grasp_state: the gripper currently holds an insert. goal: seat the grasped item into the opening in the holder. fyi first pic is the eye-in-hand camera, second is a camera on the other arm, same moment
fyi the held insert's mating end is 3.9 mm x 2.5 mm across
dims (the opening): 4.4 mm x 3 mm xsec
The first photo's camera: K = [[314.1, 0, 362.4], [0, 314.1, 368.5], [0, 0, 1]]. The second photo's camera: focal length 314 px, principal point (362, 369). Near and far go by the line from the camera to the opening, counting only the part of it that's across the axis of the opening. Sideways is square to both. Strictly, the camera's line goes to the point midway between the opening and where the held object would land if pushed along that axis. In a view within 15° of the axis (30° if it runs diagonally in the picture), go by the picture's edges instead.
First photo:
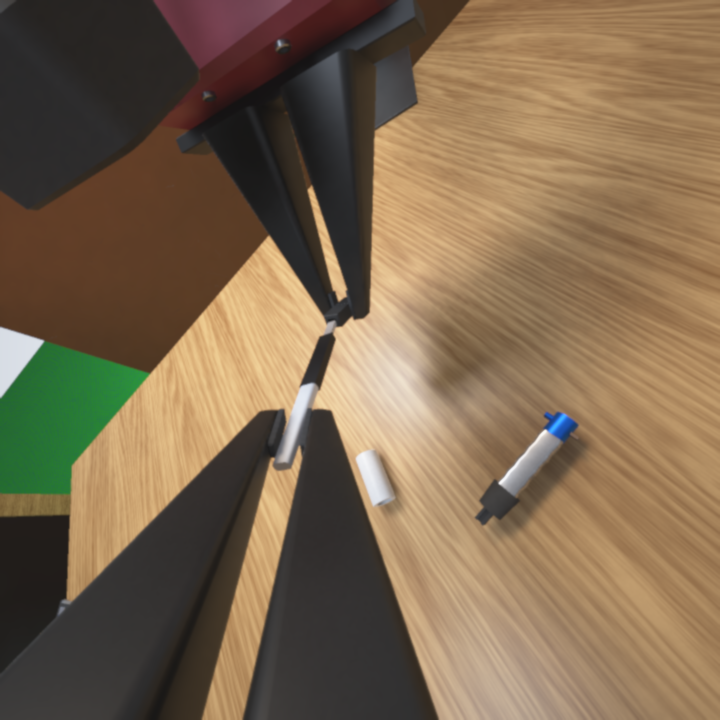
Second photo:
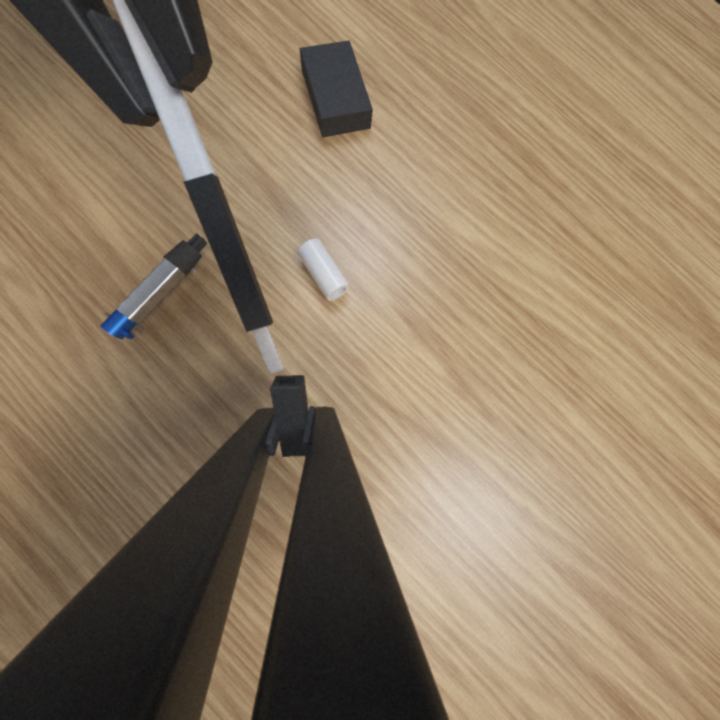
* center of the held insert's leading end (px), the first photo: (332, 323)
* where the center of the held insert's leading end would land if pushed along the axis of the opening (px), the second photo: (279, 381)
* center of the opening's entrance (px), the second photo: (287, 380)
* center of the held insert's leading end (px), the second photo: (277, 370)
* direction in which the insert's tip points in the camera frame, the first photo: [0.10, -0.61, 0.79]
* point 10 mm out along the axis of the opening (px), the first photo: (322, 331)
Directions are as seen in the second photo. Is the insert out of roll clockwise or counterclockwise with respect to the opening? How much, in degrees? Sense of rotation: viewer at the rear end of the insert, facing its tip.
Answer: Unclear from this view: somewhere between 16 deg clockwise and 12 deg counterclockwise. A closer look or another angle would help.
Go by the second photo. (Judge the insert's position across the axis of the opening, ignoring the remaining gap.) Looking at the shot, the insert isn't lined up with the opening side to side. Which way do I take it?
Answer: Right
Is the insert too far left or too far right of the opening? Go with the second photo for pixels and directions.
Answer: left
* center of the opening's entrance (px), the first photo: (332, 321)
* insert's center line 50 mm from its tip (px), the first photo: (305, 399)
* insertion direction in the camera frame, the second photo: [0.01, 0.88, 0.48]
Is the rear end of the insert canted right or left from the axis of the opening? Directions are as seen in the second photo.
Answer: left
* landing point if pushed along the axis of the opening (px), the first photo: (335, 320)
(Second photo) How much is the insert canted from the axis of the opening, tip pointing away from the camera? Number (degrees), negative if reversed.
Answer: -11
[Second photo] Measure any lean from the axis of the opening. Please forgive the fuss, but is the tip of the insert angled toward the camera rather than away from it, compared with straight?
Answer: Yes
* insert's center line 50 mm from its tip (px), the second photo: (189, 149)
